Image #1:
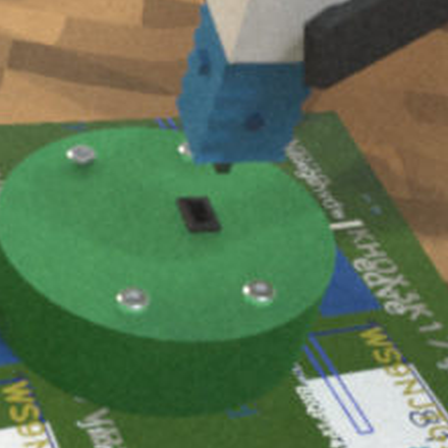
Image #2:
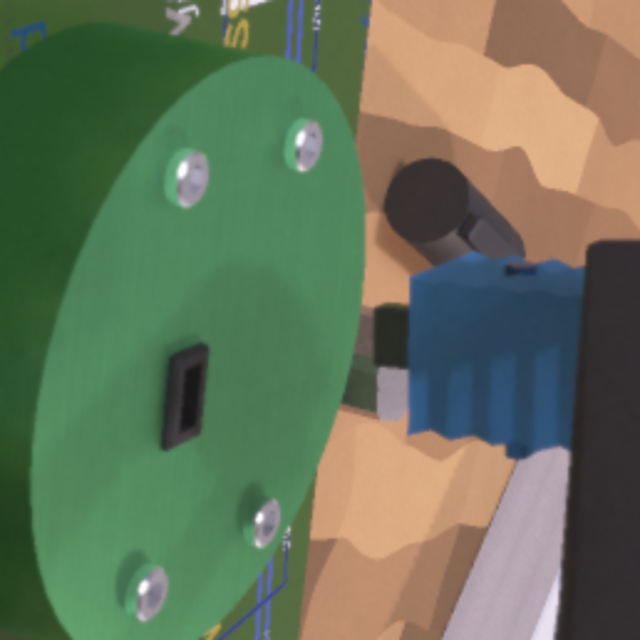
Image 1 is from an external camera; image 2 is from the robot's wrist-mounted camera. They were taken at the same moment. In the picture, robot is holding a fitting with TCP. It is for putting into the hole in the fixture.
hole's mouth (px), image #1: [199, 211]
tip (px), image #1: [218, 162]
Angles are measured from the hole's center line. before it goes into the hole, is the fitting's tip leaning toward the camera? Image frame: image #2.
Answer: no
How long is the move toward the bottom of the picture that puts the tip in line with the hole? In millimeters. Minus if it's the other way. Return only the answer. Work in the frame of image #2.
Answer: 10.7
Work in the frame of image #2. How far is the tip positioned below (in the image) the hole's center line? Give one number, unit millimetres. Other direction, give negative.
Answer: -10.7
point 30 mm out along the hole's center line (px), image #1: [237, 61]
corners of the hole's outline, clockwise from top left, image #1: [186, 200], [202, 199], [212, 222], [196, 222]
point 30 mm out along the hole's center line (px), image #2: [466, 473]
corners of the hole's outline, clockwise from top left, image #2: [185, 369], [202, 362], [196, 426], [179, 434]
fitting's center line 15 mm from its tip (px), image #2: [522, 349]
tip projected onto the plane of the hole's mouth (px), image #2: [218, 293]
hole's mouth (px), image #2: [190, 398]
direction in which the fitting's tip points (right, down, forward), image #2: [-0.95, -0.08, 0.32]
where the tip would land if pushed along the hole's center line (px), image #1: [196, 246]
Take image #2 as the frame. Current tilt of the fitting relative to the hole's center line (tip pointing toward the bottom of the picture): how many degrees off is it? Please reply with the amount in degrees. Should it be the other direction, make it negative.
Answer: 7.1
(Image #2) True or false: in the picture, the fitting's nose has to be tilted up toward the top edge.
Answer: True
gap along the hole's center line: 17.7 mm
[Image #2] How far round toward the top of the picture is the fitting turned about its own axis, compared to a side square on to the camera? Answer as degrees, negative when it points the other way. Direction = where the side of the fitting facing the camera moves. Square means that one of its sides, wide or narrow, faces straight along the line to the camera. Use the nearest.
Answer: -13.9
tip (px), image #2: [378, 333]
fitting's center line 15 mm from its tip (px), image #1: [242, 88]
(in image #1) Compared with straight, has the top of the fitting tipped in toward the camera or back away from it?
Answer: It has tipped 6.9 degrees in toward the camera.
